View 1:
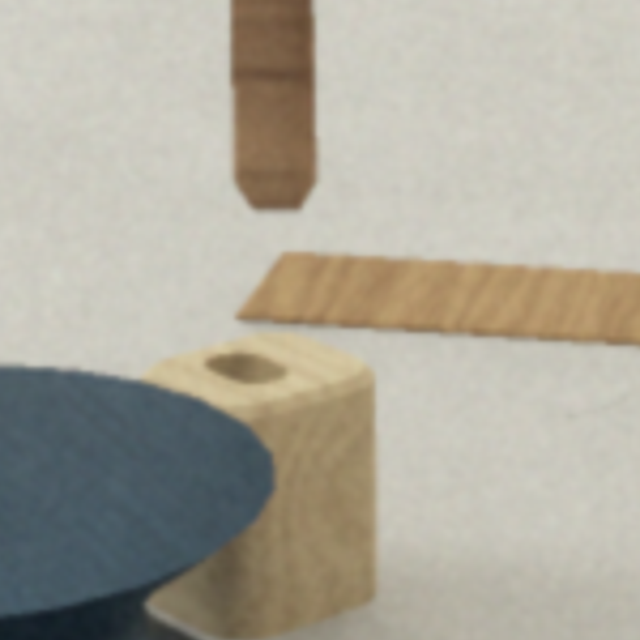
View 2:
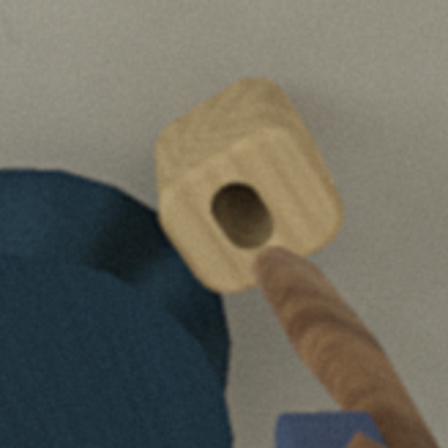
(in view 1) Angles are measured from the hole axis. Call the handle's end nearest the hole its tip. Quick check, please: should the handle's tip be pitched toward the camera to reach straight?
No

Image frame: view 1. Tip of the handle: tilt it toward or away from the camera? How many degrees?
Away, 11.8°

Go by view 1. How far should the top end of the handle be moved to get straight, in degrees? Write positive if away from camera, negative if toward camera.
-11.8°

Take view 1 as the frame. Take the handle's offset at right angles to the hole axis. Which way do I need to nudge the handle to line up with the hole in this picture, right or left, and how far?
Left, 4.8 mm

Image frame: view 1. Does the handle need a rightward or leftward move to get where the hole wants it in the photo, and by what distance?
Leftward, 4.8 mm

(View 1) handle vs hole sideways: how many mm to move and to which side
4.8 mm, left
